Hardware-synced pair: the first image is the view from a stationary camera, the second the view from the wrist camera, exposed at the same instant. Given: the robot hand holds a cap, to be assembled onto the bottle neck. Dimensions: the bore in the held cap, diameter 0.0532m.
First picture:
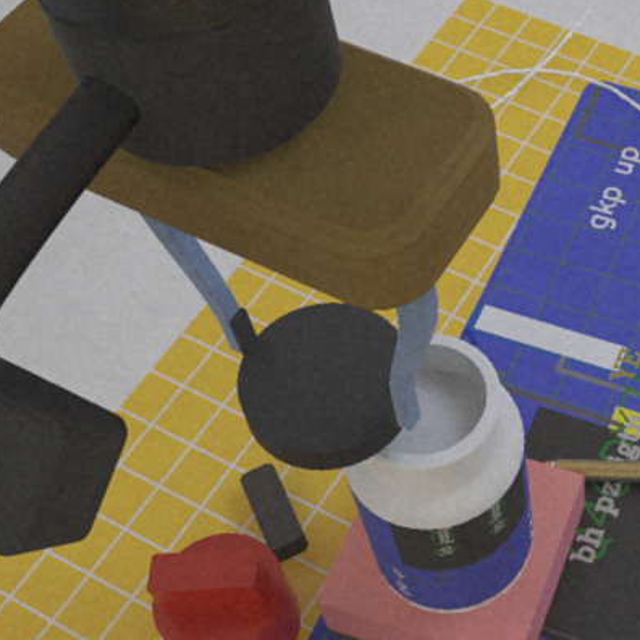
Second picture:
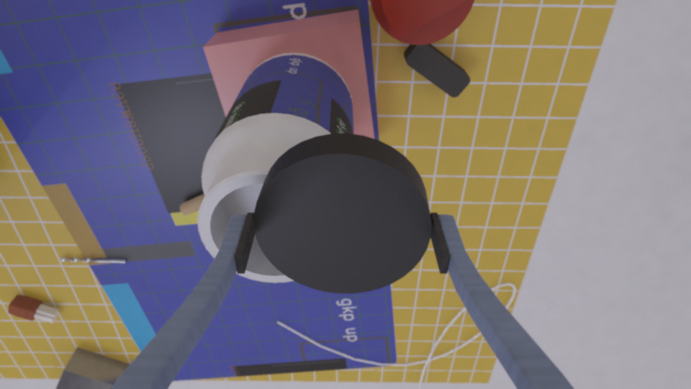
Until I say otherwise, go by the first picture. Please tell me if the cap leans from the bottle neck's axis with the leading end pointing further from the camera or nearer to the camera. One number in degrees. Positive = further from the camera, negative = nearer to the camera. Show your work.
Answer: If it were straight, the cap would be seen about 32° from end-on
It's seen about 30° from end-on
Its tail end leans 32 - 30 = 2° nearer to the camera, so its leading end points further from the camera
=> 2
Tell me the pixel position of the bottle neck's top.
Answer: (423, 397)
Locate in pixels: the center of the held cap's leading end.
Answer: (330, 394)
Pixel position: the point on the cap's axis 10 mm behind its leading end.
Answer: (326, 379)
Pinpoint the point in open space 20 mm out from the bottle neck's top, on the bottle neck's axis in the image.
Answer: (416, 366)
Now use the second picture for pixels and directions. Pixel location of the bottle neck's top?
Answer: (269, 233)
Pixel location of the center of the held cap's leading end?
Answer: (343, 207)
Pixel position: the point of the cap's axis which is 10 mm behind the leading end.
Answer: (342, 225)
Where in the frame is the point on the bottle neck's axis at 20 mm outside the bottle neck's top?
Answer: (260, 271)
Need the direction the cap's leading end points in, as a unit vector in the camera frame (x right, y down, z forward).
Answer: [0.05, -0.57, 0.82]
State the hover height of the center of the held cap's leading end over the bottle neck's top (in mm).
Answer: 3.6
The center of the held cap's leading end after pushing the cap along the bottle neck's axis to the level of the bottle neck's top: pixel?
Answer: (343, 201)
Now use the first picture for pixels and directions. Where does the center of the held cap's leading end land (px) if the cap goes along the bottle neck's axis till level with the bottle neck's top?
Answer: (332, 399)
